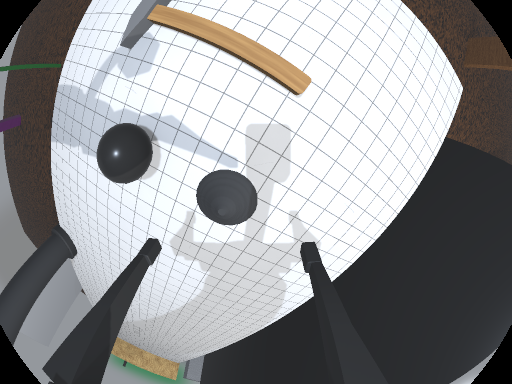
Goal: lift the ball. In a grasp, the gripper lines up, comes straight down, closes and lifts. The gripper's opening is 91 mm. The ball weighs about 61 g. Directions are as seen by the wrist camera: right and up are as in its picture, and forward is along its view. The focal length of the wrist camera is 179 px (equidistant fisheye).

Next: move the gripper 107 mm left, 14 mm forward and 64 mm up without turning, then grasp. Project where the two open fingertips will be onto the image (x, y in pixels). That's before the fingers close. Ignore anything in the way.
[84, 162] and [149, 151]

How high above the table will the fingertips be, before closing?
48 mm

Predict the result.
It slips out of the fingers as they lift.
